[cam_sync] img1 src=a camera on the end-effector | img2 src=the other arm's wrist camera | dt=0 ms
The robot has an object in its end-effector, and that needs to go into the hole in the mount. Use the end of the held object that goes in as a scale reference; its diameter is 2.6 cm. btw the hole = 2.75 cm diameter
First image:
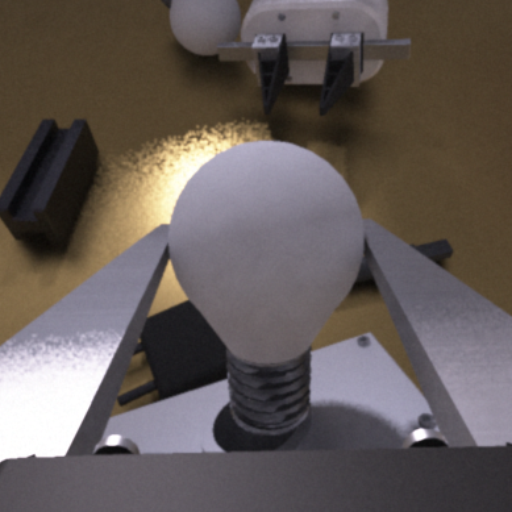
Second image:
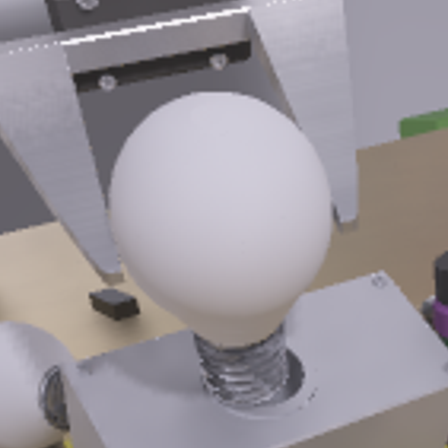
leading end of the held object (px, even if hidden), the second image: [245, 374]
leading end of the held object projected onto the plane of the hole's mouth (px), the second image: [245, 379]
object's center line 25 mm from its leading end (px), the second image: [236, 313]
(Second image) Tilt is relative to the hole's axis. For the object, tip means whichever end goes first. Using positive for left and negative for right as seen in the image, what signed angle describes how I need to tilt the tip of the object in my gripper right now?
9°
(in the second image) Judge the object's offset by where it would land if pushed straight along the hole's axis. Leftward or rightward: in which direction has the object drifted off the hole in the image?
Leftward
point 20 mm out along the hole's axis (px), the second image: [265, 322]
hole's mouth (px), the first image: [255, 420]
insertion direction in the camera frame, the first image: [0.19, 0.93, 0.31]
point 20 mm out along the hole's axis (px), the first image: [242, 367]
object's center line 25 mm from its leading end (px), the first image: [268, 338]
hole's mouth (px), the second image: [259, 371]
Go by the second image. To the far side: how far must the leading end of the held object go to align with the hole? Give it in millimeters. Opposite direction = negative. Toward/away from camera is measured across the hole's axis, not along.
3.9
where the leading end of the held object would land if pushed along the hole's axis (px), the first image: [271, 412]
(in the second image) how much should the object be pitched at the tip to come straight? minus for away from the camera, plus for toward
+3°
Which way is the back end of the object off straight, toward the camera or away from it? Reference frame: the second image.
Toward the camera, by 3°.
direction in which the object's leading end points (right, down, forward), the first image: [0.02, 0.95, 0.32]
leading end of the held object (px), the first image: [270, 406]
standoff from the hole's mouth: 2.1 mm
